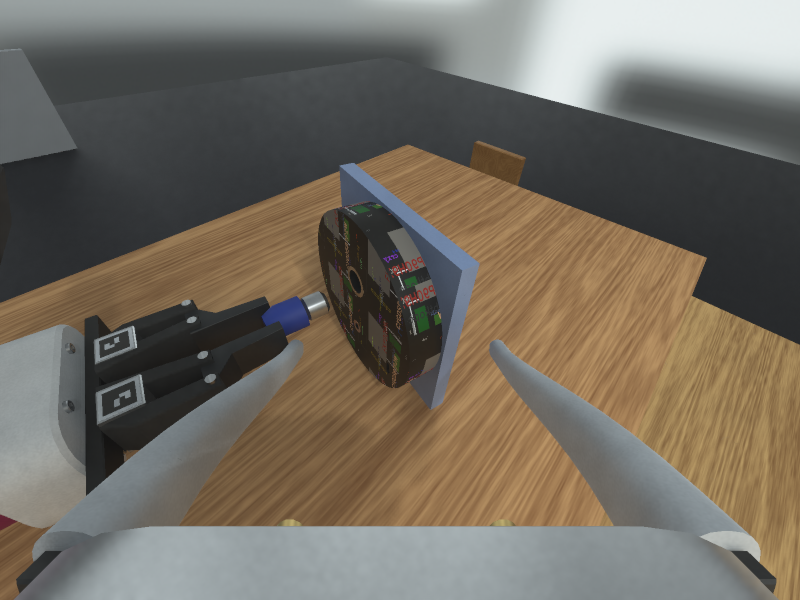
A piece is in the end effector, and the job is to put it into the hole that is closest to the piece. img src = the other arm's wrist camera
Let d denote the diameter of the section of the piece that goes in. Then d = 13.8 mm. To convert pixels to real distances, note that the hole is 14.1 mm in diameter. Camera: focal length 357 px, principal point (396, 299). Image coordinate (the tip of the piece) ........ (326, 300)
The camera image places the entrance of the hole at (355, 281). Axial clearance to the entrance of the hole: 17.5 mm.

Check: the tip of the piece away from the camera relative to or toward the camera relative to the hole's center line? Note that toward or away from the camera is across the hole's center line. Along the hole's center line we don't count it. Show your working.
Tip at (326, 300), hole at (355, 281)
Gap along the axis ≈ 17.5 mm
Pushed straight in, it lands at (353, 290)
Its miss has a component of 4.6 px away from the camera
Scale that way ≈ 0.58 px/mm
Offset = 4.6 / 0.58 = 7.9 mm
Answer: away
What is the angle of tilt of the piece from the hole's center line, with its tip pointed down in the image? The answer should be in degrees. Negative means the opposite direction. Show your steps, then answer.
Tip at (326, 300)
20 mm back along its center line: (292, 315)
If it were straight, that would be at (291, 313)
The difference has a component of 1.6 px down in the image
At about 1.85 px/mm, that's 1.6 / 1.85 = 0.9 mm
Its tail end leans asin(0.9 / 20) = 3° that way, so its tip points up in the image
Answer: -3
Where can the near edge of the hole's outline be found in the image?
(359, 280)
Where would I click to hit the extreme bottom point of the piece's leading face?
(329, 308)
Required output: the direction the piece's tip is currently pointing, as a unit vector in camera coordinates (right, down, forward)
[0.84, -0.39, 0.39]
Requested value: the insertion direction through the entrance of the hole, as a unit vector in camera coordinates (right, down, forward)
[0.84, -0.34, 0.42]
